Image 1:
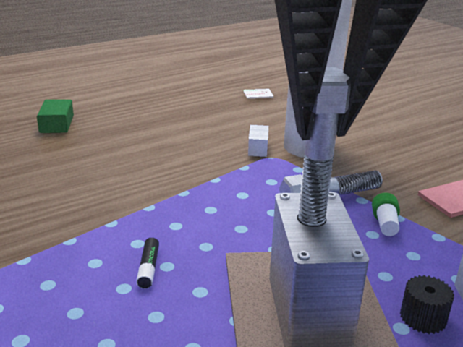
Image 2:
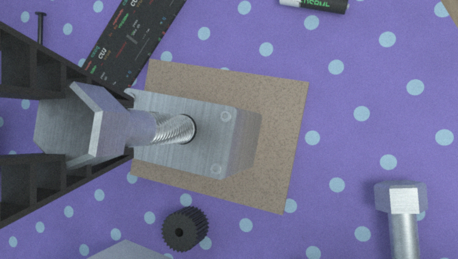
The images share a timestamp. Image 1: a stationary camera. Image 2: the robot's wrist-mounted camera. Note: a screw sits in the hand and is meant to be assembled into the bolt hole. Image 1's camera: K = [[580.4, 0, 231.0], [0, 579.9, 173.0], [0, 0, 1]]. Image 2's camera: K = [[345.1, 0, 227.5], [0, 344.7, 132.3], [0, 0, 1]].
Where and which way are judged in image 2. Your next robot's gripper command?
It's lined up and straight, so push it straight in.
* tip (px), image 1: (311,218)
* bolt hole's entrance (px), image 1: (311,218)
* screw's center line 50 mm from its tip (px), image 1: (320,139)
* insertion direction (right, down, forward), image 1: [-0.03, 0.88, 0.48]
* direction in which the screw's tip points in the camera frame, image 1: [-0.03, 0.88, 0.48]
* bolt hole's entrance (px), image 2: (182,129)
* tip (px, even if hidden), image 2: (182,129)
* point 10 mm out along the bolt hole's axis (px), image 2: (174,129)
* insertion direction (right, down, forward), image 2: [0.30, 0.00, 0.95]
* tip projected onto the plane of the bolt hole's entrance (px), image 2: (182,129)
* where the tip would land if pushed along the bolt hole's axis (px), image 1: (311,218)
